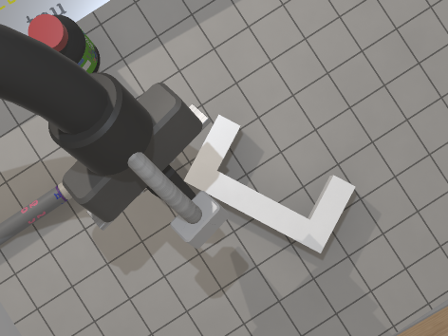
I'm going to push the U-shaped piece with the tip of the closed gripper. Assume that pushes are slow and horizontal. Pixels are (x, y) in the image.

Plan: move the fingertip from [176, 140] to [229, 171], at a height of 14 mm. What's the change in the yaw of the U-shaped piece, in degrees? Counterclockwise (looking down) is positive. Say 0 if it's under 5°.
0
